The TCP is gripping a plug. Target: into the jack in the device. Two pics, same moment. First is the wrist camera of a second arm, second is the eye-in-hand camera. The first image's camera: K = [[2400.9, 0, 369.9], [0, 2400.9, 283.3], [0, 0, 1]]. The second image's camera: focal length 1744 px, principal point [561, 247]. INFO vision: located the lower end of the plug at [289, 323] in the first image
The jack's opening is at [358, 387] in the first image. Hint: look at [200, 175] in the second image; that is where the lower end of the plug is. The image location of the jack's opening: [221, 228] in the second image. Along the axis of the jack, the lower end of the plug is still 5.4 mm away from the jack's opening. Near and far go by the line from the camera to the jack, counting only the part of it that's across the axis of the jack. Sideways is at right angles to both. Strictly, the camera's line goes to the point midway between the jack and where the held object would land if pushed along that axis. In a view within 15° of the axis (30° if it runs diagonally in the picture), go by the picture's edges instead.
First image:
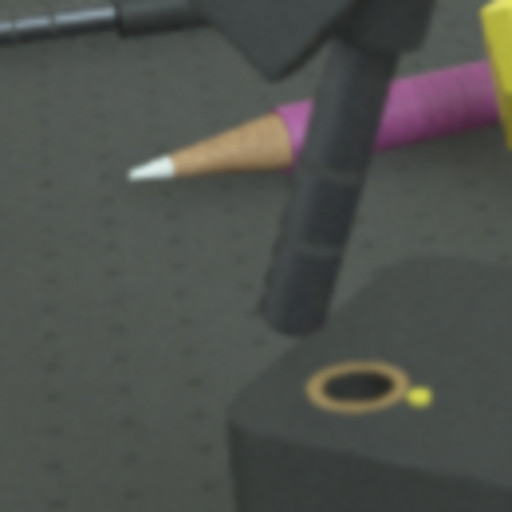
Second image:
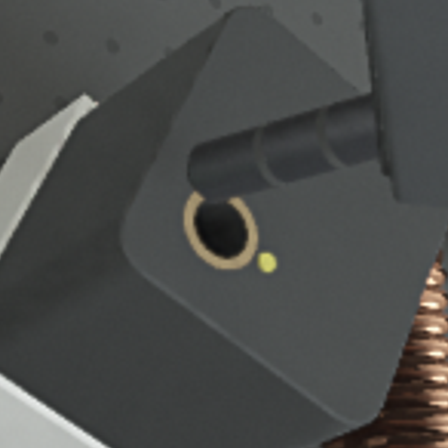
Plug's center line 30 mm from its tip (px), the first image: [370, 27]
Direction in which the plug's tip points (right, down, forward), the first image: [-0.25, 0.85, 0.46]
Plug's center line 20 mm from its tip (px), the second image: [364, 128]
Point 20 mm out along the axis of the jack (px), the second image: [337, 160]
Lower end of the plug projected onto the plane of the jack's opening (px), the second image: [171, 193]
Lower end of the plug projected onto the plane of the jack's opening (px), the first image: [293, 376]

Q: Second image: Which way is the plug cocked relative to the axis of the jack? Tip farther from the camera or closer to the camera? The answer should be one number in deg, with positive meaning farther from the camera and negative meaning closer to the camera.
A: -12.8

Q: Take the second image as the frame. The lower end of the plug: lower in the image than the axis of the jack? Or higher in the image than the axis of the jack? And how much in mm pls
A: Higher, 5.7 mm

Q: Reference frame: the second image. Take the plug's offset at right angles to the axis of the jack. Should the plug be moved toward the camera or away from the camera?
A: away from the camera

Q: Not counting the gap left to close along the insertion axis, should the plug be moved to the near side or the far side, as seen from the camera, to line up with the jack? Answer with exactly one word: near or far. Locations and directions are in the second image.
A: far

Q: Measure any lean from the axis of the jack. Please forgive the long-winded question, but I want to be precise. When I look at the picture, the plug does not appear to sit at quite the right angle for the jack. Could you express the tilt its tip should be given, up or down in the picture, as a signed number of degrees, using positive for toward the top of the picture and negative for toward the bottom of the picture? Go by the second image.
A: -12.6°

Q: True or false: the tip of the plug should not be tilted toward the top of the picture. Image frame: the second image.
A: True
